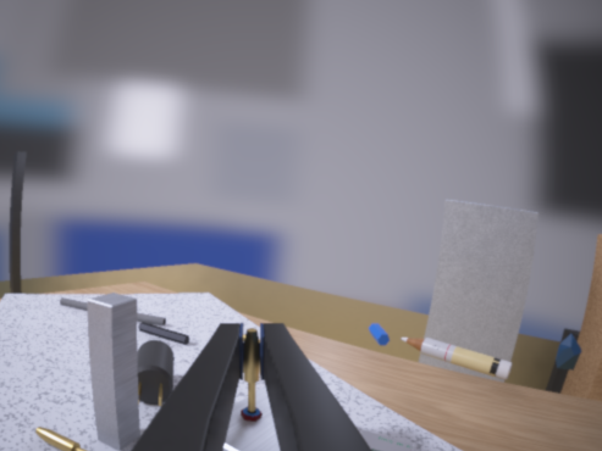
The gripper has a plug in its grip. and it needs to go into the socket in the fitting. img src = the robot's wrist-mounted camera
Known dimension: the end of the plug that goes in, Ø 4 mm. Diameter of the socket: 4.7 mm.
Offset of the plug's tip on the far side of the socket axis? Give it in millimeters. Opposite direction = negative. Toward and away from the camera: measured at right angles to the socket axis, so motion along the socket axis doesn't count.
0.8
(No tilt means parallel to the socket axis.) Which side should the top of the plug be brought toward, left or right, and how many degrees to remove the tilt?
Right, 5°
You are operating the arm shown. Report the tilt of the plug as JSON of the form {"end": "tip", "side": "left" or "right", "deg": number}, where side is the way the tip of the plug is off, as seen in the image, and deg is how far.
{"end": "tip", "side": "right", "deg": 5}
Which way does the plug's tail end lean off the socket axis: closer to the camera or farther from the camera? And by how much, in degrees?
Closer, 1 degree
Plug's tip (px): (251, 410)
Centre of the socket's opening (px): (251, 411)
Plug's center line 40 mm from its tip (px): (251, 337)
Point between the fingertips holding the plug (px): (251, 343)
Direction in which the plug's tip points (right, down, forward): [0.00, 0.99, 0.14]
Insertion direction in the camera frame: [-0.09, 0.99, 0.14]
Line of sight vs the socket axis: 57 degrees
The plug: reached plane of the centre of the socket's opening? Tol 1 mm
Yes
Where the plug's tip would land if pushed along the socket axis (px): (251, 410)
